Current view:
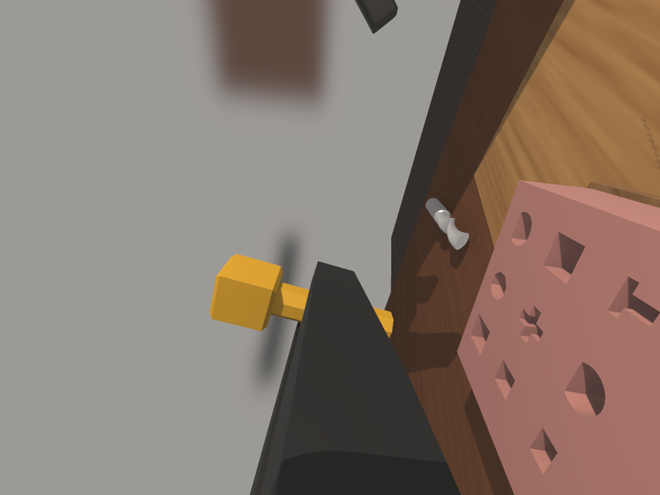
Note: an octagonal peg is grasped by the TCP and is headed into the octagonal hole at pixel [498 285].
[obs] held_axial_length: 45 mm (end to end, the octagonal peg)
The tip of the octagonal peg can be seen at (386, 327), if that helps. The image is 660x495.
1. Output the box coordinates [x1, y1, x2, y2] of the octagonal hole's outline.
[491, 272, 506, 299]

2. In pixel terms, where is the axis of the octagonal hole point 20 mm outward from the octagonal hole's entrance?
(433, 276)

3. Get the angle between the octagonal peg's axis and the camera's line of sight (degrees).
69

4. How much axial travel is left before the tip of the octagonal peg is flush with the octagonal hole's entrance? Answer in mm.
35 mm

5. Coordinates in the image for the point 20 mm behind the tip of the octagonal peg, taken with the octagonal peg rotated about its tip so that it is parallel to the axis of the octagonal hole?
(313, 316)

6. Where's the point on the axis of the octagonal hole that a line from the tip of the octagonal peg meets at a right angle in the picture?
(386, 270)

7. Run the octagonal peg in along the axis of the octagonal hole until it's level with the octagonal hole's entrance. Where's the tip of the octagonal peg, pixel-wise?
(519, 348)

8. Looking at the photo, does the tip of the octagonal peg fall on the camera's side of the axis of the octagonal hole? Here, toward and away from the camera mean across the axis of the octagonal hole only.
Yes

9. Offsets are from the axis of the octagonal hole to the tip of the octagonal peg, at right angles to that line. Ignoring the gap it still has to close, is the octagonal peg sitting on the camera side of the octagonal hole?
Yes

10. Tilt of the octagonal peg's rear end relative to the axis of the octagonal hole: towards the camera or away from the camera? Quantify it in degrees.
12° towards

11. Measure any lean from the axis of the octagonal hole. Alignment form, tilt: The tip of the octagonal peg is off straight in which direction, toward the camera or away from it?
The tip is off straight by 12° away from the camera.

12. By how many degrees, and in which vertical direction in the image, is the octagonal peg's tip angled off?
7° down

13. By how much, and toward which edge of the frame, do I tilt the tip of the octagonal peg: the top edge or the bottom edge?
7° toward the top edge
